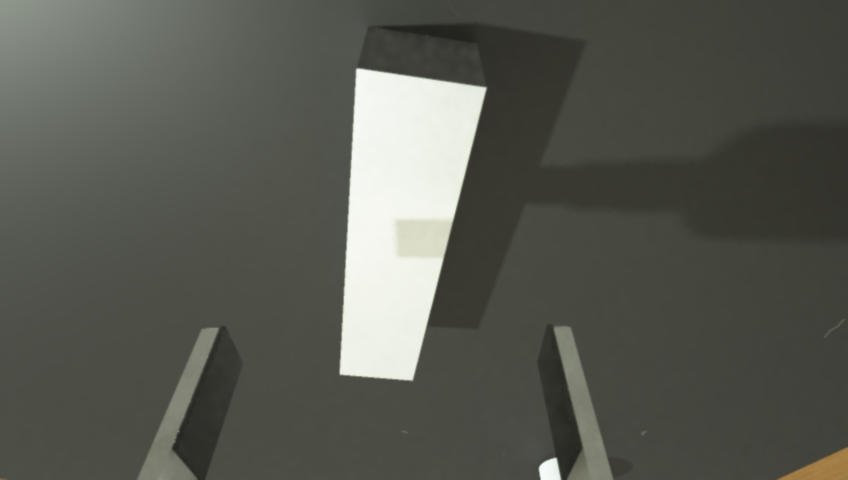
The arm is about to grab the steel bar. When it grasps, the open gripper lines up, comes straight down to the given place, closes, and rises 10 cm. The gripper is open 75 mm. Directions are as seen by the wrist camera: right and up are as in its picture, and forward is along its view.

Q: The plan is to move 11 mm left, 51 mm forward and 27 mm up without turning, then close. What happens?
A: It's held firmly, and lifts cleanly.

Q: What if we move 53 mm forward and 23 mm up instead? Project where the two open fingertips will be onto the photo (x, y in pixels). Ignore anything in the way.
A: (294, 248) and (504, 247)

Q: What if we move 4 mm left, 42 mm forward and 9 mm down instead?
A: (275, 342) and (498, 341)

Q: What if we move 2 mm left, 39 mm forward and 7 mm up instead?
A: (277, 296) and (506, 295)

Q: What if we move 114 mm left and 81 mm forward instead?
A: (41, 301) and (219, 300)
